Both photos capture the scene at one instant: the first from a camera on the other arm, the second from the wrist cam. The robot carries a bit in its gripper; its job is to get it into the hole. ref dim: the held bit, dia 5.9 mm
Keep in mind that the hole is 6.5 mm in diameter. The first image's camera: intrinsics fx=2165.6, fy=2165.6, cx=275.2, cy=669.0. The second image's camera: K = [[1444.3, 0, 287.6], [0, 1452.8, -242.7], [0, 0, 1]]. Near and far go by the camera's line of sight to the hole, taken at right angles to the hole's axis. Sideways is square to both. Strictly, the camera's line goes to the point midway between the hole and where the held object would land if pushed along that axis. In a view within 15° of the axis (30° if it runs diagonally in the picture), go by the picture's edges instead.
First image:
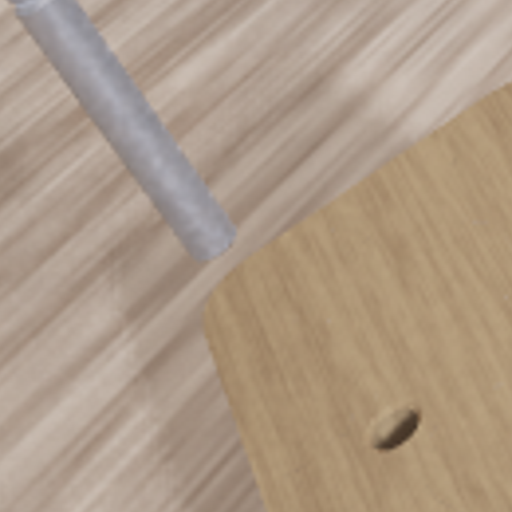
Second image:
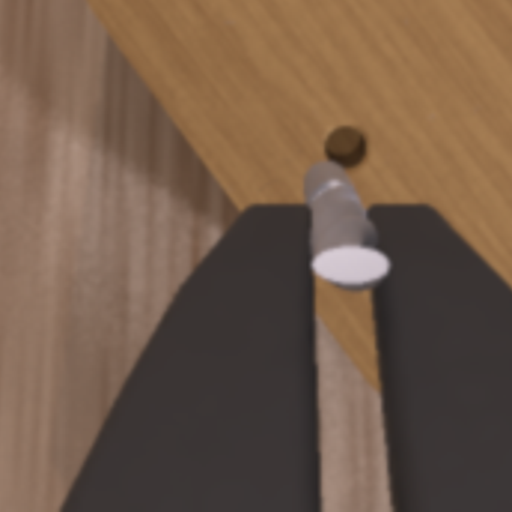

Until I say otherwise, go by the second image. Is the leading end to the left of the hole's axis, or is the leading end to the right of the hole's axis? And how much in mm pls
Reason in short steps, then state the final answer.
Leading end at (326, 184), hole at (345, 148)
Gap along the axis ≈ 33.1 mm
Pushed straight in, it lands at (320, 152)
Its miss has a component of 25.2 px to the left
Scale that way ≈ 6.55 px/mm
Offset = 25.2 / 6.55 = 3.8 mm
Final answer: 3.8 mm left

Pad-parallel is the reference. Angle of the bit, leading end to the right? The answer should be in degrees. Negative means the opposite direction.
0

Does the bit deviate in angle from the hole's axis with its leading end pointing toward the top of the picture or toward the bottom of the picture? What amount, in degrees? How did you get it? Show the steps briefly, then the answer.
Leading end at (326, 184)
50 mm back along its center line: (338, 225)
If it were straight, that would be at (339, 259)
The difference has a component of 33.4 px toward the top of the picture
At about 10.89 px/mm, that's 33.4 / 10.89 = 3.1 mm
Its rear end leans asin(3.1 / 50) = 4° that way, so its leading end points toward the bottom of the picture
Final answer: 4° down

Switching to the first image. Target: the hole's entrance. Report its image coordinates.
(392, 426)

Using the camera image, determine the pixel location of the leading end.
(216, 245)

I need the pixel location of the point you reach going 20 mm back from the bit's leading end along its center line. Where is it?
(117, 107)

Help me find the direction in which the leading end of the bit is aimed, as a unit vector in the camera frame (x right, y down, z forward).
[0.50, 0.60, 0.62]

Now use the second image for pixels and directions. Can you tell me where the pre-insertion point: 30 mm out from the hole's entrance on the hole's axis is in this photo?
(354, 175)

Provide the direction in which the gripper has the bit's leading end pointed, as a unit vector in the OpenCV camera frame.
[0.00, 0.21, 0.98]

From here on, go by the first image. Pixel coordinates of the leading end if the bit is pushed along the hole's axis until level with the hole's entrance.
(364, 433)

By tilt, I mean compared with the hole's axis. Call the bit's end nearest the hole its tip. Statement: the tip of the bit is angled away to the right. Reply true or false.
false
